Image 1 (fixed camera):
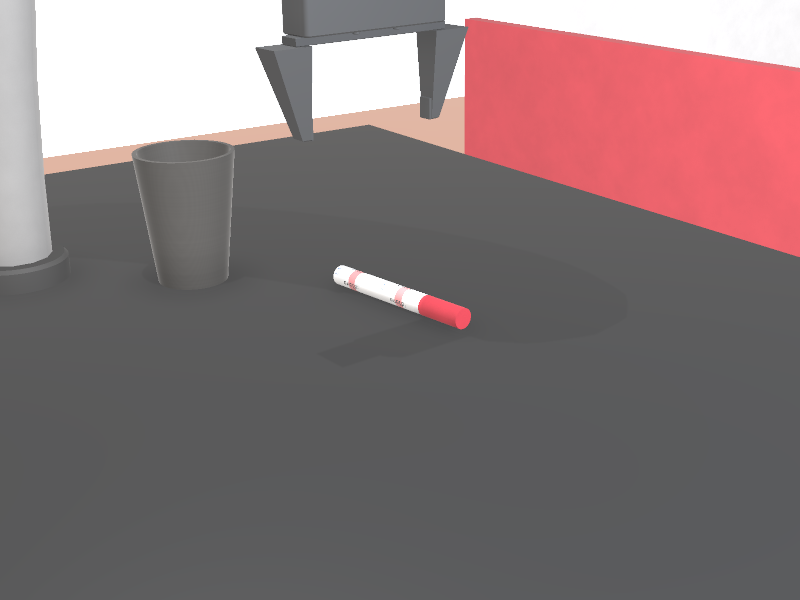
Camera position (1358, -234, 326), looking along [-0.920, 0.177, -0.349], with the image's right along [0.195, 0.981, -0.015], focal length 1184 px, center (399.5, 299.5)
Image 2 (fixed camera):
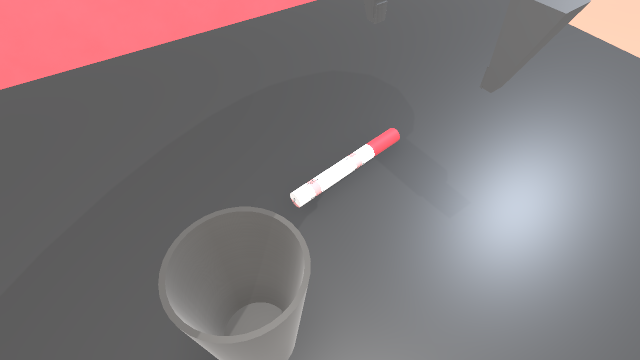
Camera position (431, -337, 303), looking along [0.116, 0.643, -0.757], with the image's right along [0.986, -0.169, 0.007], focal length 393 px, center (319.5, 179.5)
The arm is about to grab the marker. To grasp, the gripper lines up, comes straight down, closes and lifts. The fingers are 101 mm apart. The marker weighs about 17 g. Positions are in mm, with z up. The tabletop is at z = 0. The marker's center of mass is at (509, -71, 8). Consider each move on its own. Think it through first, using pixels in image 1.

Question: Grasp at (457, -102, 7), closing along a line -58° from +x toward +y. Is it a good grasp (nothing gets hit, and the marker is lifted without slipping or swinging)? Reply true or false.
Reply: Open fingertips: (301, 293) and (394, 264)
Their height above the table: 7 mm
Way in: clear.
The fingers overlap it by 9 mm from their tips.
Width at the pads: 15 mm
Once gripped, the pads press on it head-on.
Weight: about 17 g
Center of mass: (399, 295), 60 mm horizontally from the middle of where it's gripped
The pads can hold that.
Answer: true

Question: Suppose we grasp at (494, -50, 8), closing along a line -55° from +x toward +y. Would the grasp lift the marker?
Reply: Open fingertips: (376, 304) and (463, 271)
Their height above the table: 8 mm
Way in: clear.
The fingers overlap it by 8 mm from their tips.
Width at the pads: 15 mm
Once gripped, the pads press on it about 5° from head-on.
Weight: about 17 g
Center of mass: (399, 295), 0 mm horizontally from the middle of where it's gripped
The pads can hold that.
Answer: Yes
